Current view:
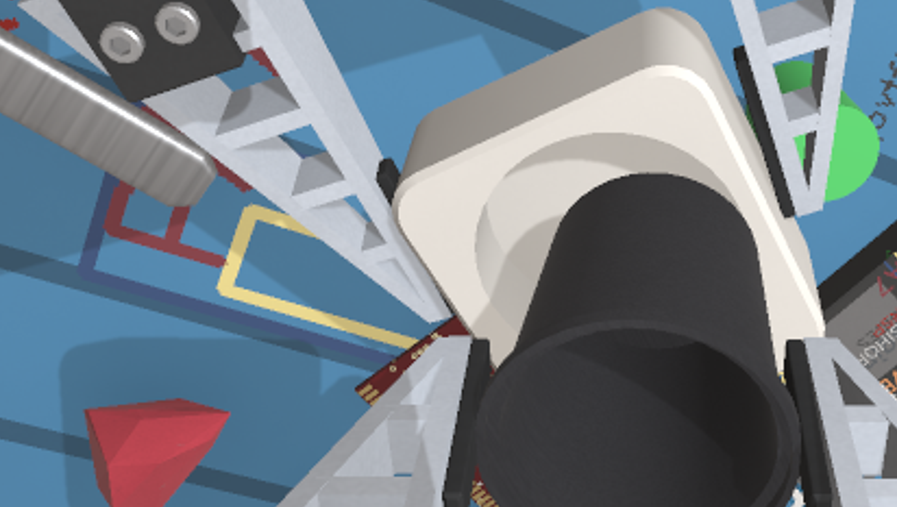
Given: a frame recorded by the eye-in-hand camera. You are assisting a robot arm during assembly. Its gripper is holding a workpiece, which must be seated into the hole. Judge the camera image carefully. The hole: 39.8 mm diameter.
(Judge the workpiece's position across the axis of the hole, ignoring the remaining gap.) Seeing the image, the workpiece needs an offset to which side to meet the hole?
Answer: The left

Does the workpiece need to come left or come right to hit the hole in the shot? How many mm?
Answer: Left, 6.0 mm

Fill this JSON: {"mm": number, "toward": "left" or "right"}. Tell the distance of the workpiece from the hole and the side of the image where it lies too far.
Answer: {"mm": 6.0, "toward": "right"}

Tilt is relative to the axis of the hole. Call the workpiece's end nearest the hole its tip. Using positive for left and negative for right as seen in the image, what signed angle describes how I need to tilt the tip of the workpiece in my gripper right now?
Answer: 3°

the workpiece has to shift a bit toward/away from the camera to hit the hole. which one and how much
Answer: away, 5.5 mm

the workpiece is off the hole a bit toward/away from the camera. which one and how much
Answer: toward, 5.5 mm

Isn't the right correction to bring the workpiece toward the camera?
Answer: No
